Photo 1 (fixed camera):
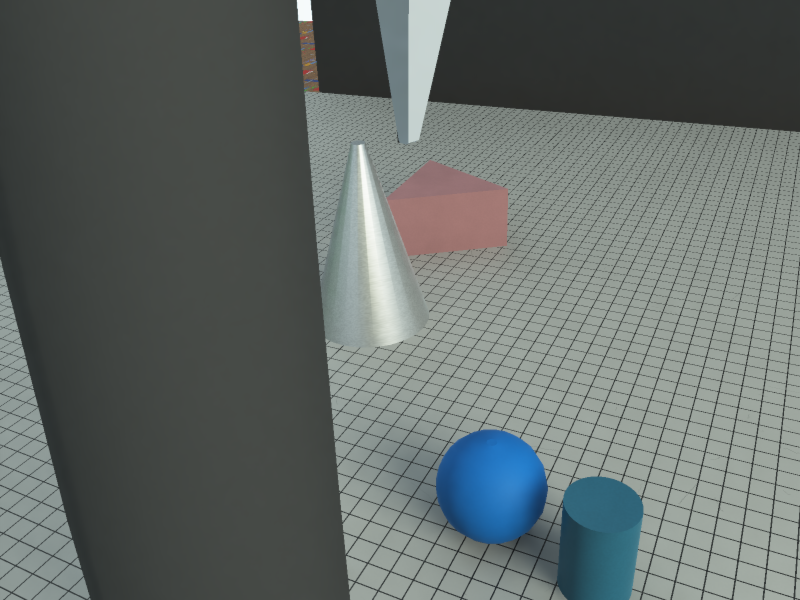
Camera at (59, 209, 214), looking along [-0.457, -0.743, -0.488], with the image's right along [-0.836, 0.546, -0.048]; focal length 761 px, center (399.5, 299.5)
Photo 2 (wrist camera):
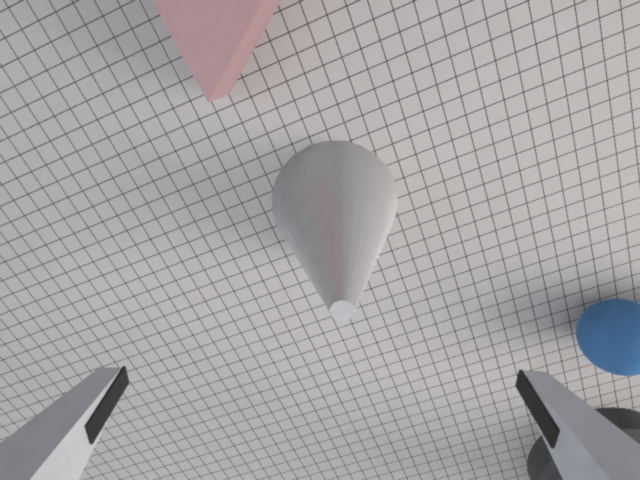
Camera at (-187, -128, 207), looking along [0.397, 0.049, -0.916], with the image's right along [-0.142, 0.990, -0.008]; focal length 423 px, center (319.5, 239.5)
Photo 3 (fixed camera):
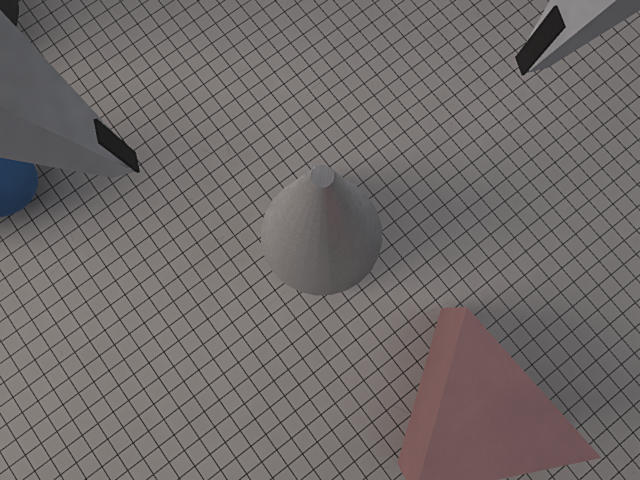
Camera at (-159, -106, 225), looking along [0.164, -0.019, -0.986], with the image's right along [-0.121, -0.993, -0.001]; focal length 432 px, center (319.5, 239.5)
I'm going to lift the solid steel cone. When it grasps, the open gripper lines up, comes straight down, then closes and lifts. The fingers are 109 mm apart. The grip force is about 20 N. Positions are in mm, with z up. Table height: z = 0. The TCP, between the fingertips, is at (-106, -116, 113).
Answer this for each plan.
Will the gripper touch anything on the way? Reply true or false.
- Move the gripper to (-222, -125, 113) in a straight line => false
